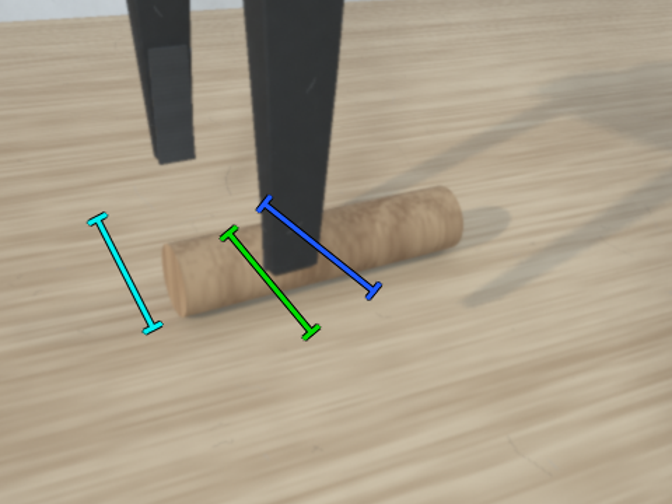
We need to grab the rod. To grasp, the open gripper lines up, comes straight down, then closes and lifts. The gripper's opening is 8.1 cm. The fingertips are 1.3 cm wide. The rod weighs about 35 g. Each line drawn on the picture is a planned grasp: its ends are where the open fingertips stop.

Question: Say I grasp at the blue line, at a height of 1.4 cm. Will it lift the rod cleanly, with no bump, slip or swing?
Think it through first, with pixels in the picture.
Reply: Open fingertips: [264, 203] and [373, 290]
Way in: clear.
The fingers overlap it by 1.2 cm from their tips.
Width at the pads: 2.5 cm
Once gripped, the pads press on it about 5° from head-on.
Weight: about 35 g
Center of mass: [320, 245], 0.2 cm horizontally from the middle of where it's gripped
The pads can hold that.
Answer: Yes.
